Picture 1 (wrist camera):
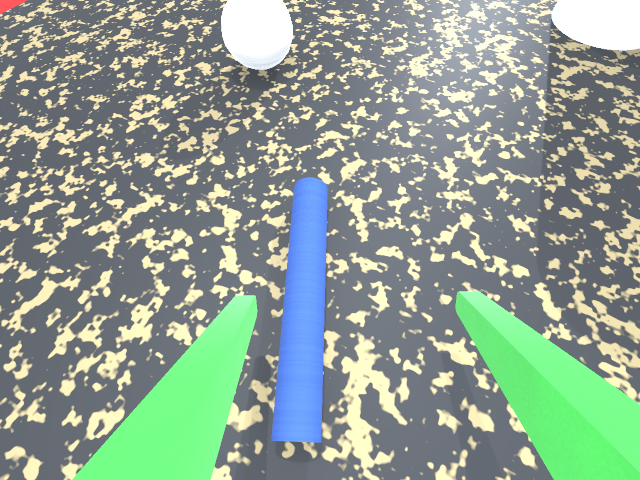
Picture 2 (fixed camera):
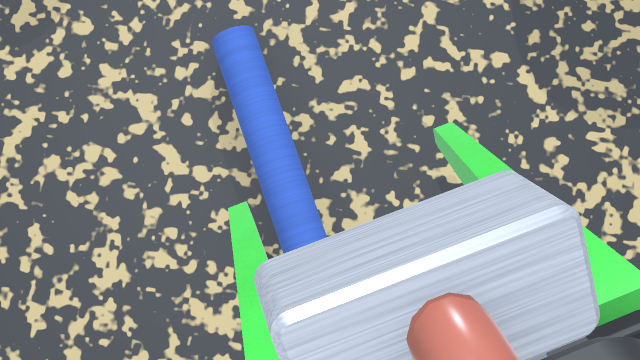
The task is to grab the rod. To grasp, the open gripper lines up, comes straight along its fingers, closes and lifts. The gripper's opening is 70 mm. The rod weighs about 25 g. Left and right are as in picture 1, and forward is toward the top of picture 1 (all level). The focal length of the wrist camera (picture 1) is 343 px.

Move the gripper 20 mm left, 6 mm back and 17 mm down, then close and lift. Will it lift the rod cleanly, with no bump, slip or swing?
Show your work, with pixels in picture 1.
Open fingertips: [211, 334] and [393, 331]
Their height above the table: 17 mm
Way in: clear.
The fingers overlap it by 5 mm from their tips.
They meet a corner or a slope.
That's too steep for friction to hold.
Answer: No.

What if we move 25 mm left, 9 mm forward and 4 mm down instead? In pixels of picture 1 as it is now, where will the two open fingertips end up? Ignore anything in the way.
[195, 285] and [381, 281]

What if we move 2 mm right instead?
[262, 303] and [462, 300]
